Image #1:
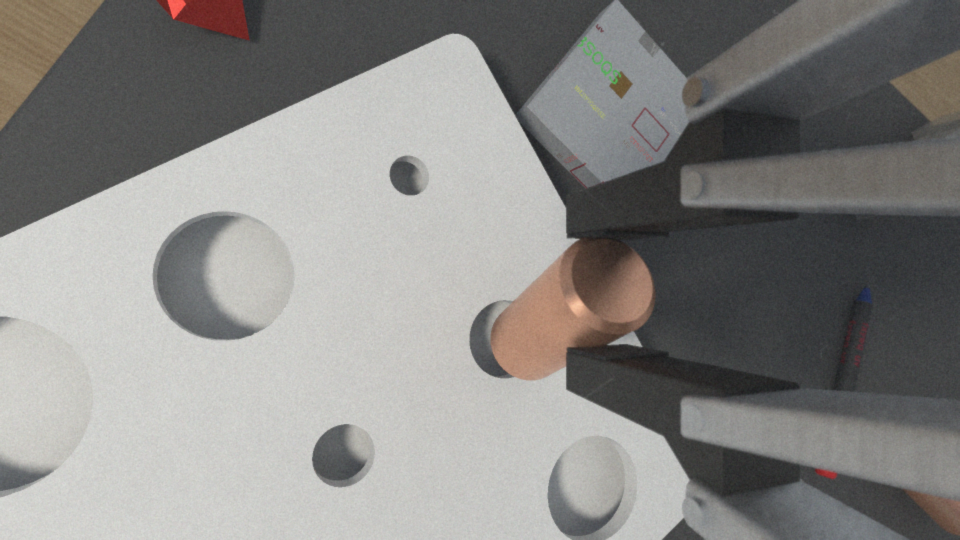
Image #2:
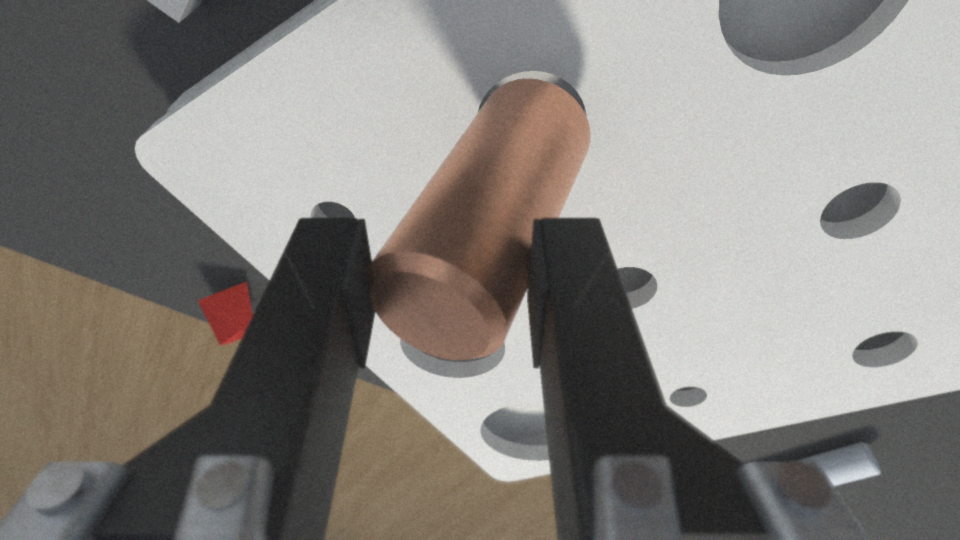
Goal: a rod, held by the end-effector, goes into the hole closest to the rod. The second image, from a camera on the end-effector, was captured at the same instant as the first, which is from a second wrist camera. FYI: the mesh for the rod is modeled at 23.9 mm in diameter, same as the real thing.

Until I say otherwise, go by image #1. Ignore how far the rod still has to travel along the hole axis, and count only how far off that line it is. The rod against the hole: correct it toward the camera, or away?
toward the camera
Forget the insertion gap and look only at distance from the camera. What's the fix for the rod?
Move it toward the camera.
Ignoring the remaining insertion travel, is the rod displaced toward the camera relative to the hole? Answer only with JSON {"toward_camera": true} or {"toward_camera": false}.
{"toward_camera": false}
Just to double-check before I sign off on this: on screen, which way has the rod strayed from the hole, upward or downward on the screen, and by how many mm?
Downward, 0.8 mm
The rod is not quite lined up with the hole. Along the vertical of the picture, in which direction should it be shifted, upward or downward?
Upward
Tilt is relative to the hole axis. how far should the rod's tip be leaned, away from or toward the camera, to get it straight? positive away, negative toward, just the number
-6°
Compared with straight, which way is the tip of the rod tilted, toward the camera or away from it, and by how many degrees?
Away from the camera, 6°
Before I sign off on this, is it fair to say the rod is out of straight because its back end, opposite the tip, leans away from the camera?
No
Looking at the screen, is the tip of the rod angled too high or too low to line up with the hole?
Too low
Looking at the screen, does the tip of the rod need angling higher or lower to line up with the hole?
Higher
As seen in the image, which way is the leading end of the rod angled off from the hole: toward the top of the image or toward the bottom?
bottom
